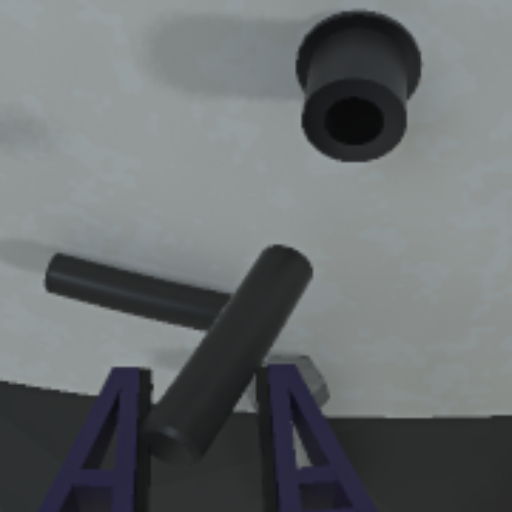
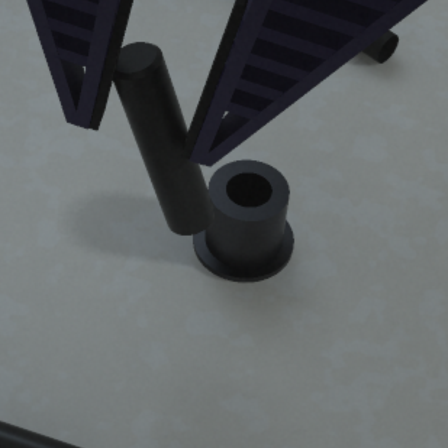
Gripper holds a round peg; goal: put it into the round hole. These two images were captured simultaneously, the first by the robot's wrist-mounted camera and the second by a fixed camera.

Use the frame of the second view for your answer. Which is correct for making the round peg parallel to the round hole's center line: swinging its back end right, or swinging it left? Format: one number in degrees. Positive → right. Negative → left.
+16
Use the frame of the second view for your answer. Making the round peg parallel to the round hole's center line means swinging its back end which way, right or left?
right
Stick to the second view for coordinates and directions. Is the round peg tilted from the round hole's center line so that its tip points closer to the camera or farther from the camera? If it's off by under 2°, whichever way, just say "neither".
neither
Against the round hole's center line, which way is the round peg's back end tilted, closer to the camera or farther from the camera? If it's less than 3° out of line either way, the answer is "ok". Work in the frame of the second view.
ok
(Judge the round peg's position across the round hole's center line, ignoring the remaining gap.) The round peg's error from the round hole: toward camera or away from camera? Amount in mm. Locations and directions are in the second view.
Toward camera, 16 mm.
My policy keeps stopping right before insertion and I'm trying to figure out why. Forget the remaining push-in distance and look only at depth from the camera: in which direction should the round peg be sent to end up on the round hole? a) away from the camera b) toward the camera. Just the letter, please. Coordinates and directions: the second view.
a
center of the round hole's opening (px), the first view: (354, 121)
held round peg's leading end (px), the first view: (288, 263)
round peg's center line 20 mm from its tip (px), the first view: (220, 370)
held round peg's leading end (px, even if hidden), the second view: (191, 219)
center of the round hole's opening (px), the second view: (249, 189)
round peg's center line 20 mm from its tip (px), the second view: (158, 125)
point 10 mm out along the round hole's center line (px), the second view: (253, 148)
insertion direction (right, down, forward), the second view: [-0.07, 0.66, 0.75]
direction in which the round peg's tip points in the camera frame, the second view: [0.20, 0.67, 0.71]
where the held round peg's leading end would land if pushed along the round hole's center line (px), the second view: (189, 260)
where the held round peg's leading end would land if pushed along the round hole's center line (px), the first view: (296, 214)
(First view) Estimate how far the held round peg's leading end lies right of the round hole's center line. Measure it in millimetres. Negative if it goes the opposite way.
-6
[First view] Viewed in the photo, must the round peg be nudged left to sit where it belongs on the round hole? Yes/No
No
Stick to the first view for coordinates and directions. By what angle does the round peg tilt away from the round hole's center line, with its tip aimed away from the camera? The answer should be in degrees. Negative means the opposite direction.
-1
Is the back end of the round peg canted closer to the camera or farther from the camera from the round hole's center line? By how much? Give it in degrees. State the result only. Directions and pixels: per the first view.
1° farther
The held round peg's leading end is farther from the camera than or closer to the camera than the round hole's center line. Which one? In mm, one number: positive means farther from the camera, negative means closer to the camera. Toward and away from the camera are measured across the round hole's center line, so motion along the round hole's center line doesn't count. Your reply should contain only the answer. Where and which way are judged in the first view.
+17
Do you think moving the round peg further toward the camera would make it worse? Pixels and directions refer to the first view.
No
